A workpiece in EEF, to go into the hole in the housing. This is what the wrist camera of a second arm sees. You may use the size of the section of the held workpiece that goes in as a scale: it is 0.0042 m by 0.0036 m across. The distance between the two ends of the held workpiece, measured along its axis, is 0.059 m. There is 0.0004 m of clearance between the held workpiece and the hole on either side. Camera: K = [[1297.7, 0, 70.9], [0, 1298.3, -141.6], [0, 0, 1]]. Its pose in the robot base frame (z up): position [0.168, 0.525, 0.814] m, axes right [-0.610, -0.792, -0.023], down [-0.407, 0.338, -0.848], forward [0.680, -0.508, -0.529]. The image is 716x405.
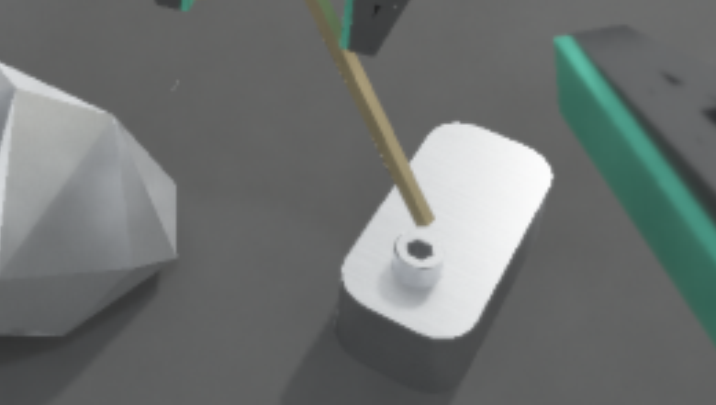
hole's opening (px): (419, 249)
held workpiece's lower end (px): (424, 220)
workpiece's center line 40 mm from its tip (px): (340, 48)
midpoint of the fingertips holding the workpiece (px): (267, 17)
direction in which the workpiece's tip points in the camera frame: [0.45, 0.82, 0.35]
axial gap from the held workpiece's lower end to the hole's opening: 11.0 mm
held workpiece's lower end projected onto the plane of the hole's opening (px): (417, 263)
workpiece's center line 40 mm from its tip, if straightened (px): (454, 48)
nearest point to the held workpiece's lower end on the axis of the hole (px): (426, 207)
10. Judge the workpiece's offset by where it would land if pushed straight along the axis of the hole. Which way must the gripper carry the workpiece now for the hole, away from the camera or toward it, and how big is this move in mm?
Away from the camera, 3.4 mm.
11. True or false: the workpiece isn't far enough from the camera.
True
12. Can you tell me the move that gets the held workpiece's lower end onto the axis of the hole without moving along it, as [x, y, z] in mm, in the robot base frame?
[1.9, -2.9, 0.0]
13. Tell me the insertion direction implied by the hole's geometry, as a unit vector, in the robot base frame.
[0.00, 0.00, -1.00]
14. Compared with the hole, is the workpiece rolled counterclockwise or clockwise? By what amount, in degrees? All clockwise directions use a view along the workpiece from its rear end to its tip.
Unclear from this view: probably between 7° counterclockwise and 45° counterclockwise. I'd look again from closer, or from another side.
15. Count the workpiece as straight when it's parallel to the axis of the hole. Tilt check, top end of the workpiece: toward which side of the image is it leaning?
Left
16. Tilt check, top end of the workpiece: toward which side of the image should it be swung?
Right
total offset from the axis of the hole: 3.4 mm
